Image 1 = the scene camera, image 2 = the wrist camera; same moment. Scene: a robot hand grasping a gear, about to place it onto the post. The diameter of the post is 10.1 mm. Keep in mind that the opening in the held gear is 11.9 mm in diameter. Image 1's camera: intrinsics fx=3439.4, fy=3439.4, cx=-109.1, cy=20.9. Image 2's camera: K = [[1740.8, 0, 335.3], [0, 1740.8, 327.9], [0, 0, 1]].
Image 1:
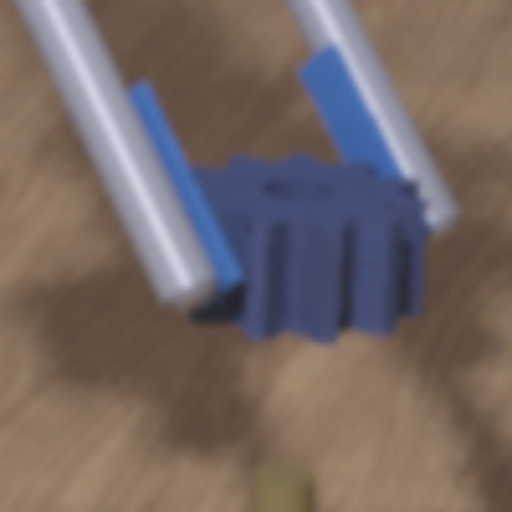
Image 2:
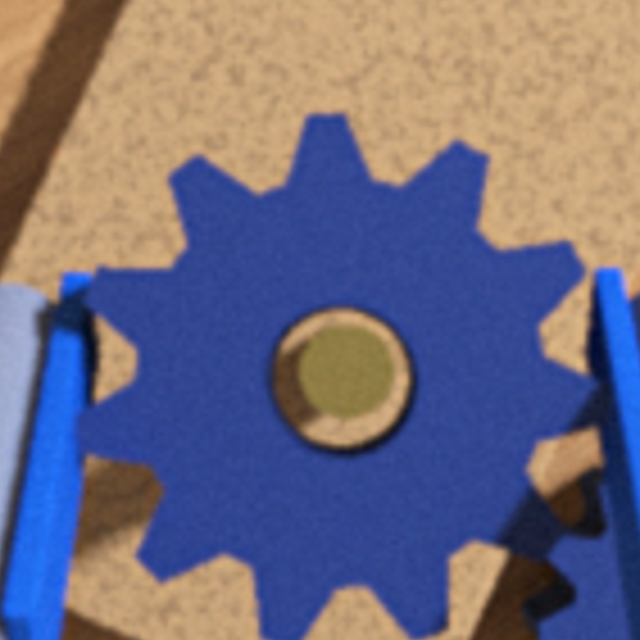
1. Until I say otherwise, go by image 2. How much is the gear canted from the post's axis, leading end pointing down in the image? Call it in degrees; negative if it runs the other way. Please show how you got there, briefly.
Leading end at (340, 377)
10 mm back along its center line: (340, 380)
If it were straight, that would be at (343, 381)
The difference has a component of 1.0 px up in the image
At about 12.07 px/mm, that's 1.0 / 12.07 = 0.1 mm
Its rear end leans asin(0.1 / 10) = 1° that way, so its leading end points down in the image
Final answer: 1
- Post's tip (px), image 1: (284, 473)
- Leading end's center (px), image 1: (294, 301)
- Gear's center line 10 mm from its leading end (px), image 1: (297, 243)
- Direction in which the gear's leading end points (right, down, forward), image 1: [-0.01, 0.97, 0.25]
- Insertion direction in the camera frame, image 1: [0.01, 0.97, 0.26]
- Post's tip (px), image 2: (347, 371)
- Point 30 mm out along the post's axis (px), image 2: (355, 379)
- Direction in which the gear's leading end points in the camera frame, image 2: [0.00, 0.01, 1.00]
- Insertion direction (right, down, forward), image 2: [-0.02, 0.00, 1.00]
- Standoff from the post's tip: 30.2 mm
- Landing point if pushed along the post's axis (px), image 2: (334, 370)
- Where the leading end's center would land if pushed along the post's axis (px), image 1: (290, 472)
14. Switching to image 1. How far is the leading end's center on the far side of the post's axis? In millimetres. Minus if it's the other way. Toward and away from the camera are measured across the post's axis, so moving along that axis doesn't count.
0.8
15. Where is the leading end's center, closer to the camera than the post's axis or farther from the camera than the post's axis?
Farther
